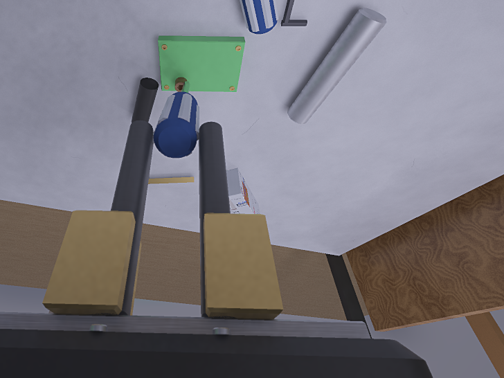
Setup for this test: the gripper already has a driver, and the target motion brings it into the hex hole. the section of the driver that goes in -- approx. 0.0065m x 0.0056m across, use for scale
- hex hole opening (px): (181, 87)
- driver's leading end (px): (186, 84)
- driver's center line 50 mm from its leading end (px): (183, 98)
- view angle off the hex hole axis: 36 degrees
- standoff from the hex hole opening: 1 mm
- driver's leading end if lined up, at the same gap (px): (180, 88)
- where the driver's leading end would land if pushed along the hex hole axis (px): (186, 83)
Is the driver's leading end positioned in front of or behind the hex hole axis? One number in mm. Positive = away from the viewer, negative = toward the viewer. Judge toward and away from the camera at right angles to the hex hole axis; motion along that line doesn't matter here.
-5
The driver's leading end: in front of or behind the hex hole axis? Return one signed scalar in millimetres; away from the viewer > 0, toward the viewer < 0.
-5
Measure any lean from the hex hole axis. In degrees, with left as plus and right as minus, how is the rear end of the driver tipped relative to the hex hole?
+3°
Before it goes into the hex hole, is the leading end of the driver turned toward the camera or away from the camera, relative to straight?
away
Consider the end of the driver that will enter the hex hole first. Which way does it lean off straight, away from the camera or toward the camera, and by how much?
Away from the camera, 23°
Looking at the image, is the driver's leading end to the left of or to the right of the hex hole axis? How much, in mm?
right, 5 mm
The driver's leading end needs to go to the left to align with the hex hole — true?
yes
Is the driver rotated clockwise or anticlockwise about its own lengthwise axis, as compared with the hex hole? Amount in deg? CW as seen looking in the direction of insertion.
Can't tell exactly from this view: somewhere between 35 degrees clockwise and 8 degrees anticlockwise. A closer look or another angle would help.
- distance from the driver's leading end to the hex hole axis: 7 mm
